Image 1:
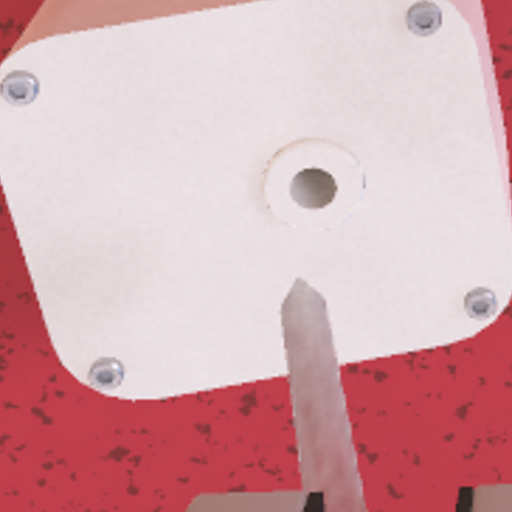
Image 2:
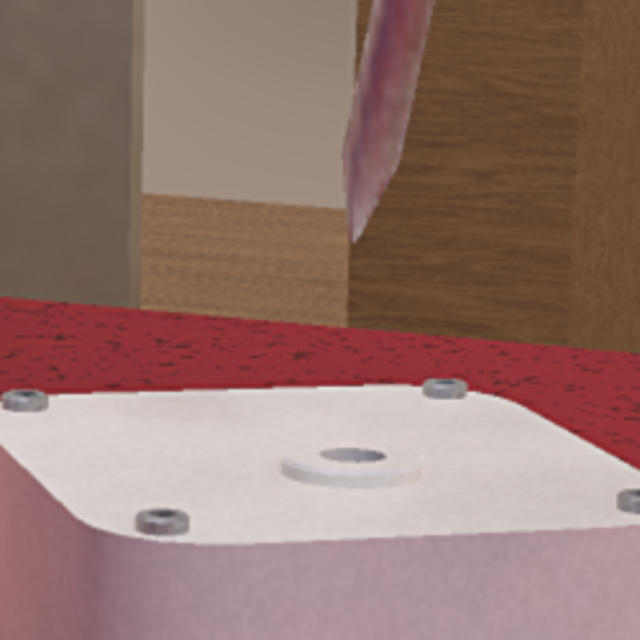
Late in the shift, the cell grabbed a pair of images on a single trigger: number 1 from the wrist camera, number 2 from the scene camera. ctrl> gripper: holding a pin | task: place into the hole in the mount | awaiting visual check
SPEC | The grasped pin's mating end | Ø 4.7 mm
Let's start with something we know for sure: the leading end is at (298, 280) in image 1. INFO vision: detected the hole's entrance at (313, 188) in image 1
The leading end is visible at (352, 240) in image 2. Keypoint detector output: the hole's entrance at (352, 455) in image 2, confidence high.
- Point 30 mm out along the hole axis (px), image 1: (286, 343)
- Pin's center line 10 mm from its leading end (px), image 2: (377, 124)
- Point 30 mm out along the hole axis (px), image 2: (364, 95)
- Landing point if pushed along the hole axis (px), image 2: (345, 455)
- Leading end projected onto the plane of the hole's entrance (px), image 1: (313, 193)

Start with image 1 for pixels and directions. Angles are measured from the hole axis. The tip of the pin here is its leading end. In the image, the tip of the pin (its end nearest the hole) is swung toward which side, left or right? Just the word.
left

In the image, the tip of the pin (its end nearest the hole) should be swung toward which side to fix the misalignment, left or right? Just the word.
right

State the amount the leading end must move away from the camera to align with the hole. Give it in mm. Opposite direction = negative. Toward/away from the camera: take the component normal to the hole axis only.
-0.6

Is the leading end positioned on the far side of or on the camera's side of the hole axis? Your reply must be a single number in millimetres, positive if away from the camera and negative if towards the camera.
0.6

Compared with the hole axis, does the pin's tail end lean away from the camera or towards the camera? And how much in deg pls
10.1° towards

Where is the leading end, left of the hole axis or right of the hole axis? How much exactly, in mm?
0.1 mm right

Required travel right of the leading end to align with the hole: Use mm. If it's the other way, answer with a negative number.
-0.1
